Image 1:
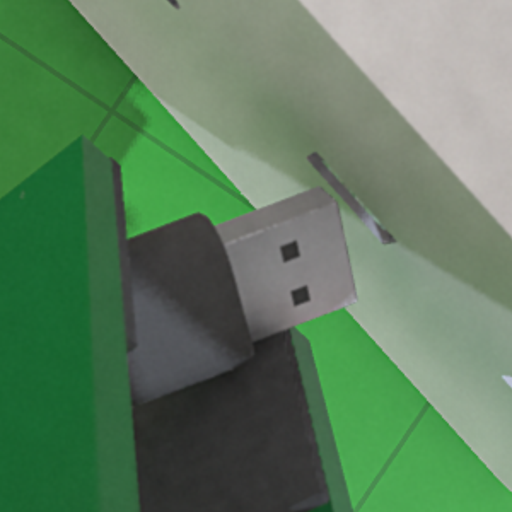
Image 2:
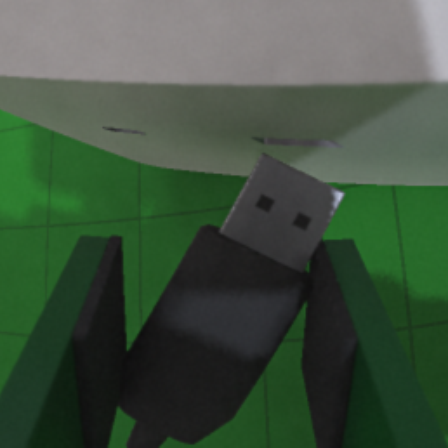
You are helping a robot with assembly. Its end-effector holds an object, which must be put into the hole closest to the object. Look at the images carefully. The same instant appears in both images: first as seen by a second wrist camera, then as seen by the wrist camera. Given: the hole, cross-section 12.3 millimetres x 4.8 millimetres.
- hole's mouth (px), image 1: (350, 199)
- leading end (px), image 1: (339, 244)
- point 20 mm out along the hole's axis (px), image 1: (205, 329)
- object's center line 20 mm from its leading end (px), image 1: (154, 314)
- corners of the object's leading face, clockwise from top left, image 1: (320, 184), (338, 201), (359, 303), (341, 283)
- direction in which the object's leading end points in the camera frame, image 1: [0.93, -0.36, 0.01]
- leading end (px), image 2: (303, 172)
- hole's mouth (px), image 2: (296, 142)
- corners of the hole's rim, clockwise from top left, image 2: (249, 137), (332, 140), (344, 147), (264, 144)
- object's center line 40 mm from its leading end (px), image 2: (160, 416)
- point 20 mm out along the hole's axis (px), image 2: (274, 286)
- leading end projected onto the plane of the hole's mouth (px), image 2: (307, 140)
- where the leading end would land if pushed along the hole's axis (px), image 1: (372, 215)

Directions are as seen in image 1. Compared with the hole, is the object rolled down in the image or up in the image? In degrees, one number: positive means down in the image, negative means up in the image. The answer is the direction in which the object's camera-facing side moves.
30

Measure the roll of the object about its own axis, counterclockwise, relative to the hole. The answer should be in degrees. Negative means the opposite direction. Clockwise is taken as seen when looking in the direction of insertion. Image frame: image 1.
-30

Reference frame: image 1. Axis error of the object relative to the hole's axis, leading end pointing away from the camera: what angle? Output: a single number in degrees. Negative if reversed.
3

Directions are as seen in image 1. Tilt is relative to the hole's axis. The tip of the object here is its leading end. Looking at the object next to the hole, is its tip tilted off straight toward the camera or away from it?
Its tip is tilted off away from the camera.

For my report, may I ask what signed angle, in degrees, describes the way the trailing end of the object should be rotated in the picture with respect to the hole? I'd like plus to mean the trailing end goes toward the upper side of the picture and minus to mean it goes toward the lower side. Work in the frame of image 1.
-21°

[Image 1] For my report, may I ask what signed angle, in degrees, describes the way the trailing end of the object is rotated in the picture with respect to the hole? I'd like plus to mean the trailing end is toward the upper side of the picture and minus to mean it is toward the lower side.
+21°

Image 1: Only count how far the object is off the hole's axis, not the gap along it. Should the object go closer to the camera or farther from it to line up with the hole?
Farther
